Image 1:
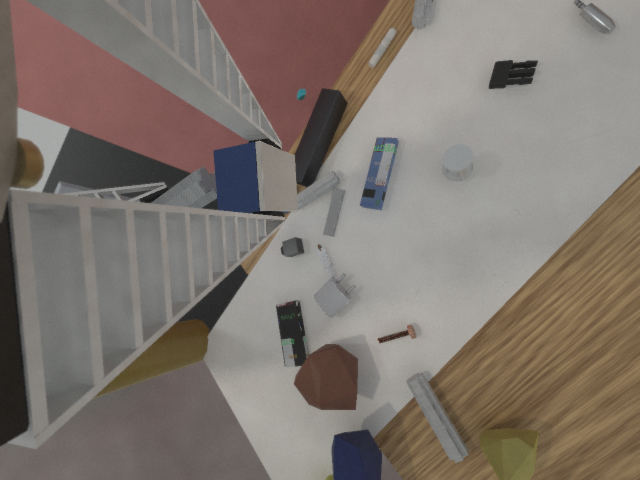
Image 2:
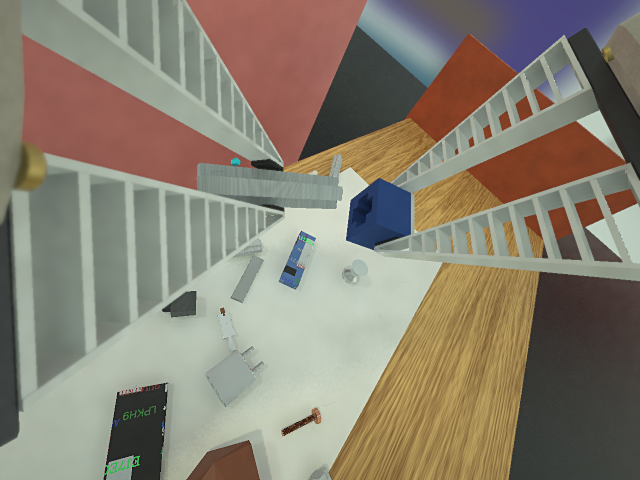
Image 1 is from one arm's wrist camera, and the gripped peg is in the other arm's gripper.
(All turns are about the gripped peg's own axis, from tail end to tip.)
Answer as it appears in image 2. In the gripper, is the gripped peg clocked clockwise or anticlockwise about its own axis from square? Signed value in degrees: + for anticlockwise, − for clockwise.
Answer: -11
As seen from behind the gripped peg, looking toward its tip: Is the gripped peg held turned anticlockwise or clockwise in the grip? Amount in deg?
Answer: clockwise, 11°
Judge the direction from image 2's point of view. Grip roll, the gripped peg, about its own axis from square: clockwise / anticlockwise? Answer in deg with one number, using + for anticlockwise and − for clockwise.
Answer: -11
